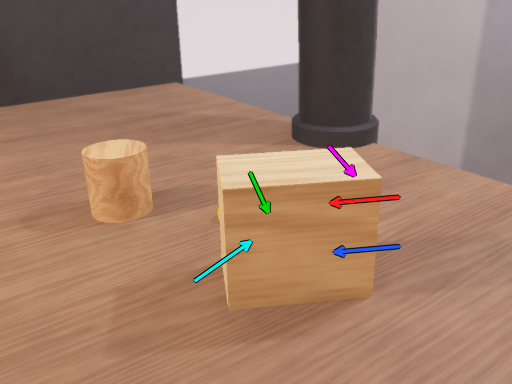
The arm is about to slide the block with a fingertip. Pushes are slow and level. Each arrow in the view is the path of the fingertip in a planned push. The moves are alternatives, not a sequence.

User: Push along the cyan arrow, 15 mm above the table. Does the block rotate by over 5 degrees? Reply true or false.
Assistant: true

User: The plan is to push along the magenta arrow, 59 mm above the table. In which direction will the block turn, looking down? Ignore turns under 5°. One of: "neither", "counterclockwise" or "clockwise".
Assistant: clockwise
